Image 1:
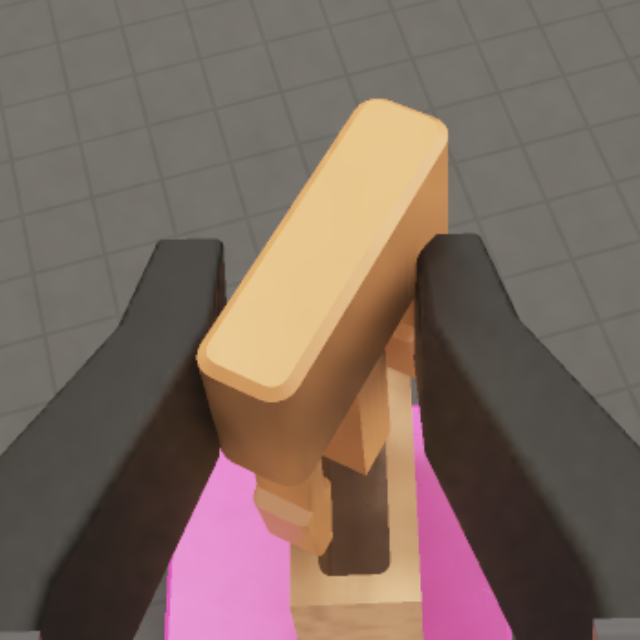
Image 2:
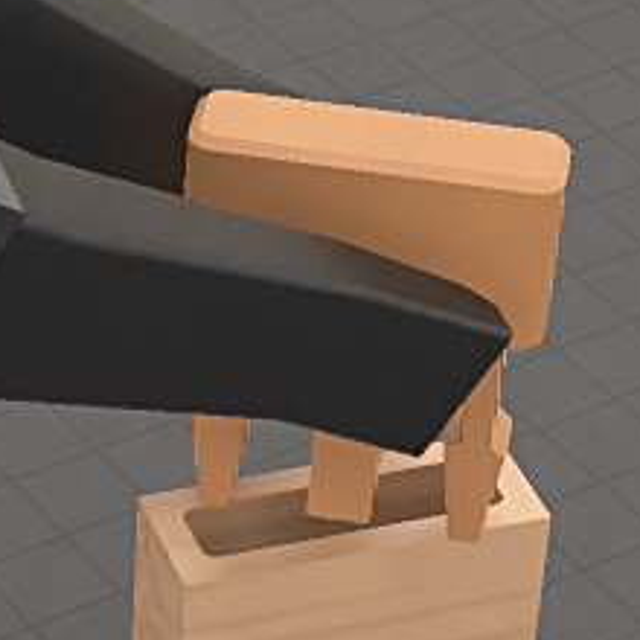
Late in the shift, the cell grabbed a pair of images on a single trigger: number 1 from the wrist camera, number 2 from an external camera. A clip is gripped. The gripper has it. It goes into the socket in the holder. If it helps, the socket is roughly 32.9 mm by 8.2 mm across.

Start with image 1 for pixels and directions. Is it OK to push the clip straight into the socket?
Not yet. Turn the clip 29 deg counterclockwise, as seen from its back end. Then slide it straight in.
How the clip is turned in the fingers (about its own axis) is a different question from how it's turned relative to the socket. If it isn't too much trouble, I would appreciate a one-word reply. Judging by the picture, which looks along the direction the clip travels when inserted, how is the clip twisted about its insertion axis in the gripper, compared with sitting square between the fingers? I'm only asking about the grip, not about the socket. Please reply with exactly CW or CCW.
CW
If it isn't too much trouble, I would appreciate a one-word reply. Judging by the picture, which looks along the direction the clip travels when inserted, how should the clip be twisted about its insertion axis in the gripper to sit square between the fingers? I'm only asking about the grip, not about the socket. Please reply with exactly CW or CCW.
CCW
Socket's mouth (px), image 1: (351, 443)
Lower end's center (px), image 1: (351, 442)
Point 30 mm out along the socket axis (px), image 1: (336, 318)
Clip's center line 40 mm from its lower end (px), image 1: (330, 260)
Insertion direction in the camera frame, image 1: [0.06, 0.57, 0.82]
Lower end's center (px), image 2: (342, 501)
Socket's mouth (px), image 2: (343, 506)
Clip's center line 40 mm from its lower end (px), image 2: (375, 174)
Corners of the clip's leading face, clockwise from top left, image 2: (209, 459), (486, 500), (477, 544), (197, 502)
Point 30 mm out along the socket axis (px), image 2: (364, 266)
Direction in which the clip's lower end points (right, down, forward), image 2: [-0.01, 0.77, 0.64]
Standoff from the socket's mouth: 0.8 mm
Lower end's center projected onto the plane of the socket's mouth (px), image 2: (341, 507)
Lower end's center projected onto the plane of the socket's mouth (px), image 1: (351, 445)
